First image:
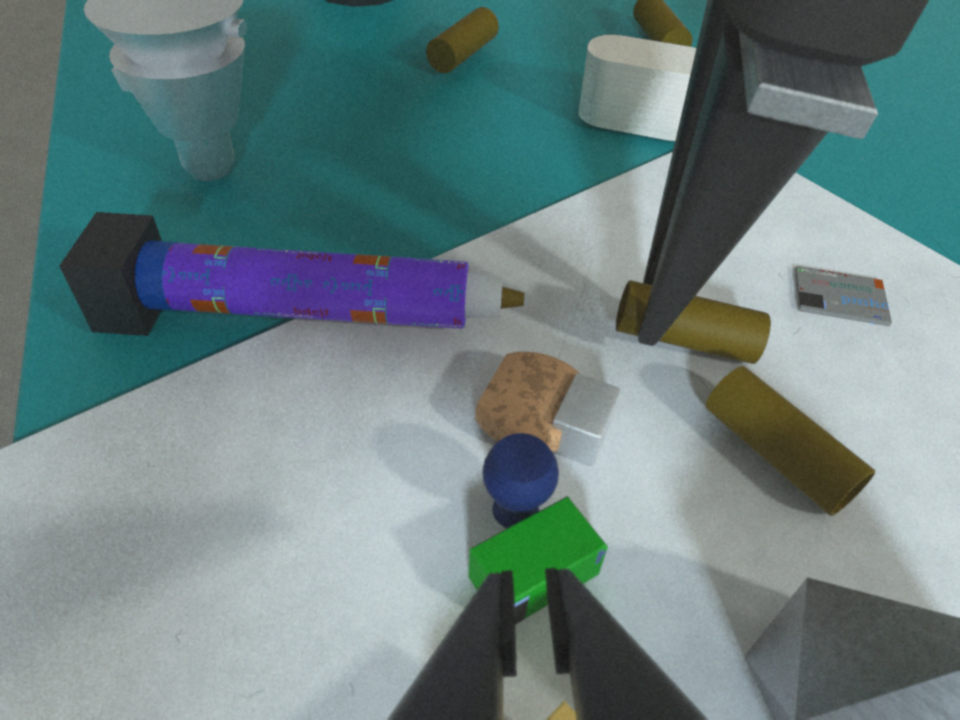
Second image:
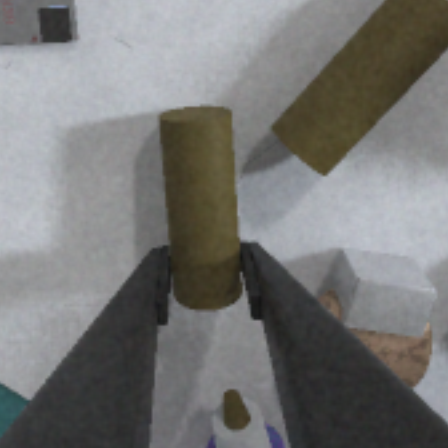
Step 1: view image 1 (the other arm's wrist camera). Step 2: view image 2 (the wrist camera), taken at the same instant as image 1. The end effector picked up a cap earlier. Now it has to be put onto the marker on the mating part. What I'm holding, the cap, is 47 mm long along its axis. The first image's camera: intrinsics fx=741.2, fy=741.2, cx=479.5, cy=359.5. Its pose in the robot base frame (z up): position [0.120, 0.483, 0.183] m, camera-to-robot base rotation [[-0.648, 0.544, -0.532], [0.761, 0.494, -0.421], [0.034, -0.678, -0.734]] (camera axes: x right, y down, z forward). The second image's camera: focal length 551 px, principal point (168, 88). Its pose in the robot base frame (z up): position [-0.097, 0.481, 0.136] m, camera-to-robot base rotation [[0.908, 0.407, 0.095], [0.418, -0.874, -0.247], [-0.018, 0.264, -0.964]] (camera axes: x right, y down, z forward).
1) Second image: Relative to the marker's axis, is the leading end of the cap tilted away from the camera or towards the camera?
Towards

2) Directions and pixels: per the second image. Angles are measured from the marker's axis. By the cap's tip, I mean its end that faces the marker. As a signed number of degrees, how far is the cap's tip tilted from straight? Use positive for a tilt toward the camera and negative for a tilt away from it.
+5°

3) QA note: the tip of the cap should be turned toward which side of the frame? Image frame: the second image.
Right
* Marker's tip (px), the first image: (524, 299)
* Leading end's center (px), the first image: (622, 305)
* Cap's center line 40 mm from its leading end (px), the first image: (739, 333)
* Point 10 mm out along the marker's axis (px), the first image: (553, 301)
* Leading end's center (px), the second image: (207, 292)
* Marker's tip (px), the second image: (231, 395)
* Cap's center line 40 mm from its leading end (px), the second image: (196, 140)
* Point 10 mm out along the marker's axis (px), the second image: (224, 365)
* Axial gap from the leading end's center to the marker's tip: 33.1 mm
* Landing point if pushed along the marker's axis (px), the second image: (231, 395)
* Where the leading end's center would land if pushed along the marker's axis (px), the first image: (524, 299)
